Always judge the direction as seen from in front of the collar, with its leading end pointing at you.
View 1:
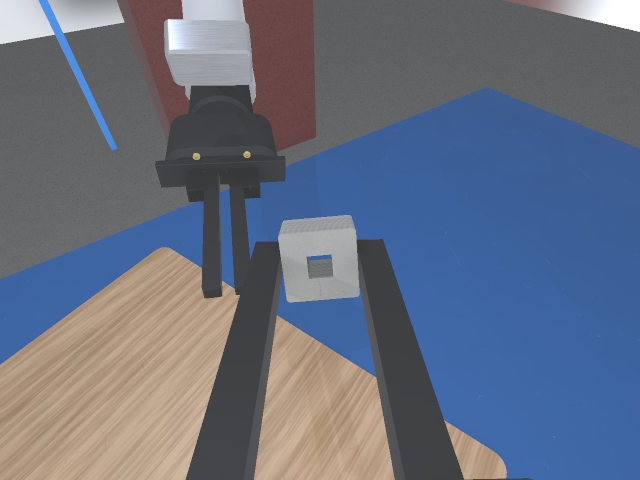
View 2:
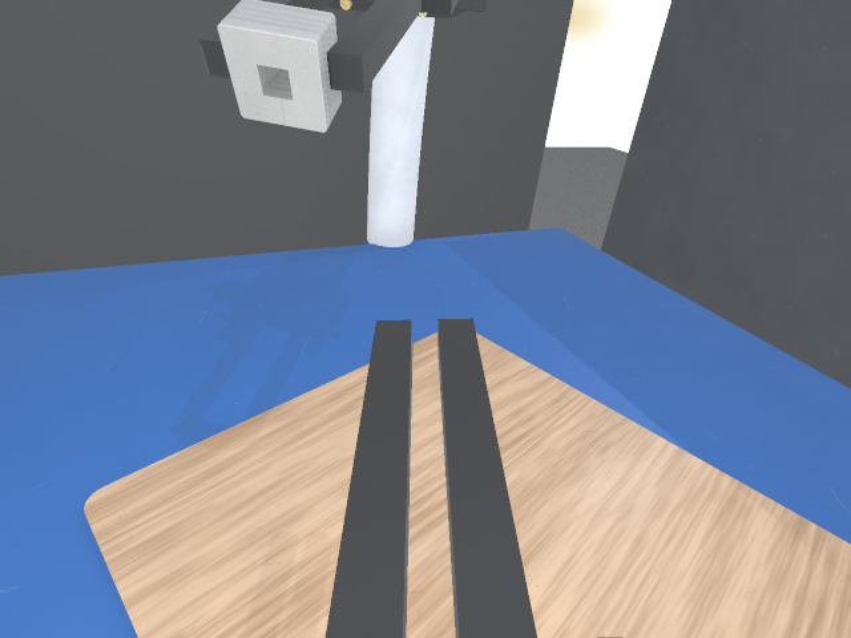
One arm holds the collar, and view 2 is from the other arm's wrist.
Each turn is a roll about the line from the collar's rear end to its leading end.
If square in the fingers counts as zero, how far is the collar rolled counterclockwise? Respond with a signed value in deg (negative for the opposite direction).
-4
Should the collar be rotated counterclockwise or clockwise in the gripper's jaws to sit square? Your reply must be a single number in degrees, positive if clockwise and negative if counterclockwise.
-4
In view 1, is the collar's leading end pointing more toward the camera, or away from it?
Away
